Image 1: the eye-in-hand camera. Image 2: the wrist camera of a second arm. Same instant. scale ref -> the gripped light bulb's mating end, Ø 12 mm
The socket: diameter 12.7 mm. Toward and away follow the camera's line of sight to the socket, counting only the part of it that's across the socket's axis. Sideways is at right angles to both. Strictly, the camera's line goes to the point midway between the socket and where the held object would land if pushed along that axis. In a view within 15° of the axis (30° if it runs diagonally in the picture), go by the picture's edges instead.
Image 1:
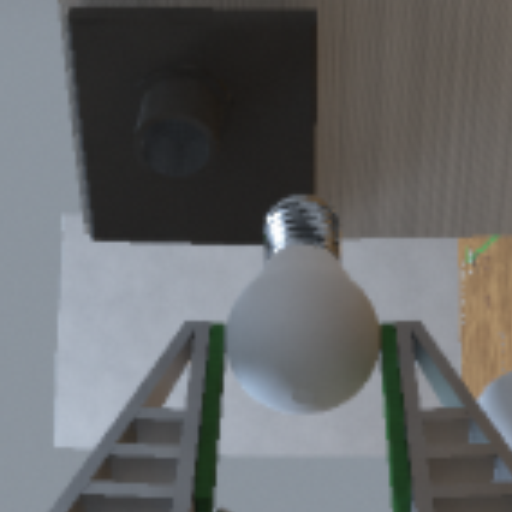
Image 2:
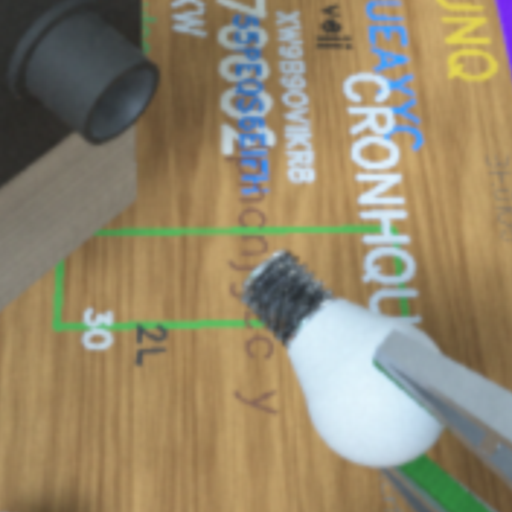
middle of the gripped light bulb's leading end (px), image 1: (302, 221)
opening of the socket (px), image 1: (174, 148)
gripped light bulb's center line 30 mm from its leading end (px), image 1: (302, 361)
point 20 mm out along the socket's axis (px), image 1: (162, 213)
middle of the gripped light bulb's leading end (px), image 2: (264, 274)
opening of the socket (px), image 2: (122, 103)
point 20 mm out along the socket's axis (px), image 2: (217, 185)
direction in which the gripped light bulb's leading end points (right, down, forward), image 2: [-0.68, -0.62, 0.39]
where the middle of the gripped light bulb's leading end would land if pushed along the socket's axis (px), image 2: (145, 170)
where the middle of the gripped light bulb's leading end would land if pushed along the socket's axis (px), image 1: (303, 129)
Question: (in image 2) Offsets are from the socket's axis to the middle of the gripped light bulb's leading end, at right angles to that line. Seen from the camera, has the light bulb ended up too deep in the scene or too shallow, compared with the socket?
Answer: Too deep
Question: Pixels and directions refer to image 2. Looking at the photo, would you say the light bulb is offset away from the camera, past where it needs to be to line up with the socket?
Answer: Yes
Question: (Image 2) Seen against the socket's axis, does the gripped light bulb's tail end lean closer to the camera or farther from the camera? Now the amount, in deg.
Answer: closer, 1°
